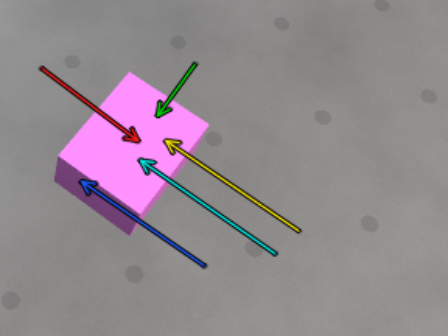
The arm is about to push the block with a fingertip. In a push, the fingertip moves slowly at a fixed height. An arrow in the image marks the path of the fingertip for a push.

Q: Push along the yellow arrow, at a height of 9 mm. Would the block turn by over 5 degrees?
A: Yes
